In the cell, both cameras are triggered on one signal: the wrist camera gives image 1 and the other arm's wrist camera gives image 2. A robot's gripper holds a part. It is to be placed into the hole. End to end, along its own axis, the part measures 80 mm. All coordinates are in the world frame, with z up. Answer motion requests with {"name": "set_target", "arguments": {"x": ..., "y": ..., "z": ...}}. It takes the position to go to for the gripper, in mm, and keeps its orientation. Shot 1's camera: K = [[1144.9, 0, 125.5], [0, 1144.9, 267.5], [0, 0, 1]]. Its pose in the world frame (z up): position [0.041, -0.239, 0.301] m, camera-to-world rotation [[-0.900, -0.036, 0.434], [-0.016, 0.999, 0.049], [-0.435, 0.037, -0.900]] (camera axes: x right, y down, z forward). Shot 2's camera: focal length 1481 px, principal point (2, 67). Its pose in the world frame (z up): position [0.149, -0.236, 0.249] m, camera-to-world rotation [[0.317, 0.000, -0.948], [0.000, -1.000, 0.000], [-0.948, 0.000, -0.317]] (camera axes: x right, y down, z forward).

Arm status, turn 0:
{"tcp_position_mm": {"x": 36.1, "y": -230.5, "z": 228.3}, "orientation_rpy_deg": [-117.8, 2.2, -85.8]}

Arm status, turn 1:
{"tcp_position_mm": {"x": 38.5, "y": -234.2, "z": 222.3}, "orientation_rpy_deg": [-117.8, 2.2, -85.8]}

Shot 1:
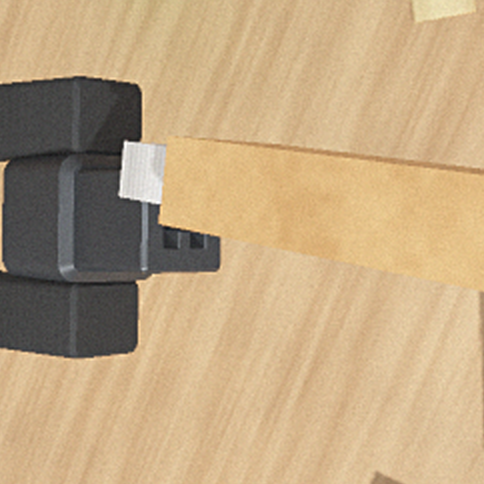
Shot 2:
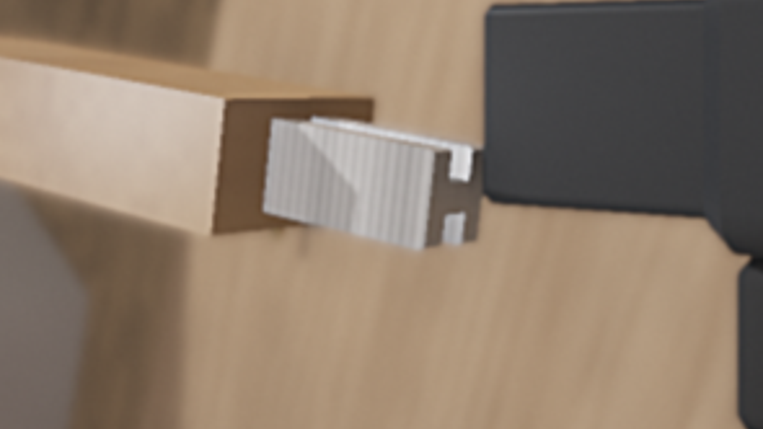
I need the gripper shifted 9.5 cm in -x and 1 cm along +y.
{"name": "set_target", "arguments": {"x": -56.5, "y": -224.2, "z": 222.3}}

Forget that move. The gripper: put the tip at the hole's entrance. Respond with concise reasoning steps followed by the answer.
Now at {"x": 38.5, "y": -234.2, "z": 222.3}
Move by {"x": -2.2, "y": 4.7, "z": -5.8}
x: 38.5 - 2.2 = 36.3
y: -234.2 + 4.7 = -229.5
z: 222.3 - 5.8 = 216.5
So: {"name": "set_target", "arguments": {"x": 36.3, "y": -229.5, "z": 216.5}}

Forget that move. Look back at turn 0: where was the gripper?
{"x": 36.1, "y": -230.5, "z": 228.3}

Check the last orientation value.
[-117.8, 2.2, -85.8]
